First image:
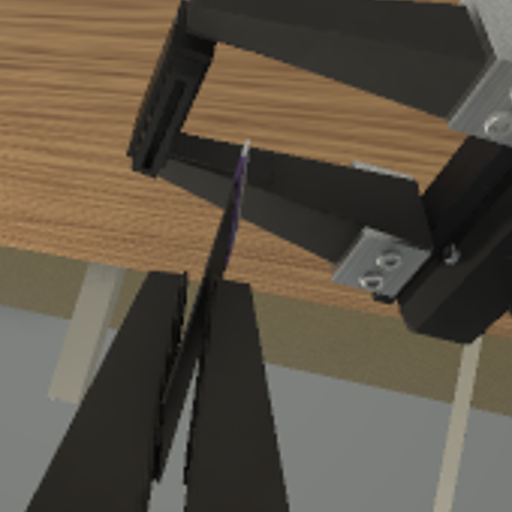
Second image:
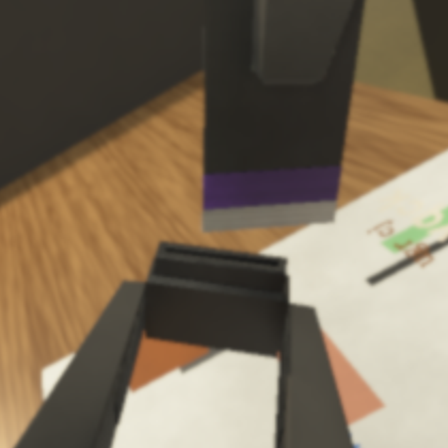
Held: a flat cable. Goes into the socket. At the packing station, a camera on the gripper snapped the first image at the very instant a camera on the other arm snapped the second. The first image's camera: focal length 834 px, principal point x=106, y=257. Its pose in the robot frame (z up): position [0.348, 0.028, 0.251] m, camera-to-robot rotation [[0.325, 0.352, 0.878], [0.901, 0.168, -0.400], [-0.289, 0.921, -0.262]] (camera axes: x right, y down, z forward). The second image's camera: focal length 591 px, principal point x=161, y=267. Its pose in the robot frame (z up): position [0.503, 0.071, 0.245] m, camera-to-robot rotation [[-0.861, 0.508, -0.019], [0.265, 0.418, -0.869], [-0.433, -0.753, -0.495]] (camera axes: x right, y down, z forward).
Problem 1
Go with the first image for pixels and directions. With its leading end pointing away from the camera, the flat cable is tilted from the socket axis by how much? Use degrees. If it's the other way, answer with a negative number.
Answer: -3
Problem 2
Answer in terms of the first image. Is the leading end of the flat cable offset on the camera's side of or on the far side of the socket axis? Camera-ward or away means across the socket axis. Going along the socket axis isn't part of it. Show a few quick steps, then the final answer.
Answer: The first image: leading end at x=242, y=187, socket at x=162, y=128
The second image: leading end at x=268, y=226, socket at x=221, y=255
Let g be the gap along the axis, d the offset away from the first image's camera, and s the offset to the right in the first image
s ≈ 16.5 mm
In the first image it looks 7.1 mm out along the axis: 0.61 g + 0.79 d - 0.06 s = 7.1
In the second image it looks 5.6 mm out along the axis: 0.8 g - 0.11 d - 0.59 s = 5.6
Solving: g = 18.6 mm, d = -4.1 mm
Final answer: camera's side
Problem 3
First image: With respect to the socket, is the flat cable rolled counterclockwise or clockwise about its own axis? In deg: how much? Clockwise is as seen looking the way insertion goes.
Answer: counterclockwise, 16°
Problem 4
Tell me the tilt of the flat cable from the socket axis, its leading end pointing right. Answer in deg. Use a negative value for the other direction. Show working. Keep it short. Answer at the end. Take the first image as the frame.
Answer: Leading end at x=242, y=187
50 mm back along its center line: x=167, y=424
If it were straight, that would be at x=214, y=425
The difference has a component of 45.5 px left
At about 7.28 px/mm, that's 45.5 / 7.28 = 6.2 mm
Its rear end leans asin(6.2 / 50) = 7° that way, so its leading end points right
Final answer: 7
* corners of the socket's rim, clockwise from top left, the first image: x=177, y=80, x=186, y=84, x=149, y=170, x=141, y=167
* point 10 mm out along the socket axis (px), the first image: x=155, y=159
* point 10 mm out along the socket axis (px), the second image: x=226, y=215
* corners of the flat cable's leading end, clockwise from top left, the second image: x=203, y=230, x=331, y=220, x=333, y=223, x=203, y=232
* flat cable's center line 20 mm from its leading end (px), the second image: x=277, y=105
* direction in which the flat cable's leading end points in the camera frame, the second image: [0.03, 0.85, 0.52]
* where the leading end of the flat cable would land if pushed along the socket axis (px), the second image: x=254, y=310
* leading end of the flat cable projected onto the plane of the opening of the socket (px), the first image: x=249, y=124
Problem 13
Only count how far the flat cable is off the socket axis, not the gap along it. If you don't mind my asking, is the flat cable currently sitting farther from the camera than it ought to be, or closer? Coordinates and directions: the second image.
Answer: closer
